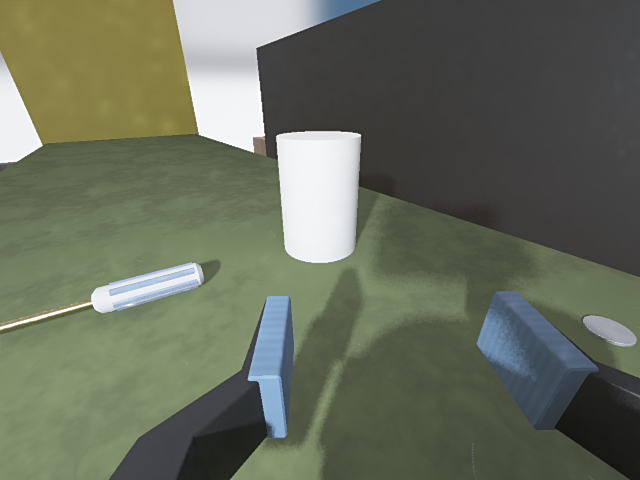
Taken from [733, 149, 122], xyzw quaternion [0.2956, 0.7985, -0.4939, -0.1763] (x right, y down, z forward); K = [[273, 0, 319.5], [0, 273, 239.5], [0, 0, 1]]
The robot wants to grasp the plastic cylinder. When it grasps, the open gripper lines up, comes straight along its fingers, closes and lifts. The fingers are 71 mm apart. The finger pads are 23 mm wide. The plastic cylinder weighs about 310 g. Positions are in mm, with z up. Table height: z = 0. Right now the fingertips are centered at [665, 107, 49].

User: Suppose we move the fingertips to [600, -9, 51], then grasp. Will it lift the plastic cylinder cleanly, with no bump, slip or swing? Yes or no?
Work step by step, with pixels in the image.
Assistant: Open fingertips: [275, 202] and [365, 201]
Their height above the table: 51 mm
Way in: clear.
The fingers overlap it by 9 mm from their tips.
They meet a corner or a slope.
That's too steep for friction to hold.
Answer: No

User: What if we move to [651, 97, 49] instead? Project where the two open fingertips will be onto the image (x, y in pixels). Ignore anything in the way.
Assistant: [306, 295] and [473, 292]

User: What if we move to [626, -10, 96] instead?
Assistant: [236, 146] and [342, 145]

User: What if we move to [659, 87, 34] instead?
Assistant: [280, 317] and [435, 313]

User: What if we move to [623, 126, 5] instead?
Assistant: [392, 371] and [538, 368]

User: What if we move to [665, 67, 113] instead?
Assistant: [219, 130] and [415, 127]

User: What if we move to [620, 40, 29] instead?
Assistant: [291, 259] and [398, 257]

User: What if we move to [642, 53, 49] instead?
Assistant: [271, 250] and [398, 248]
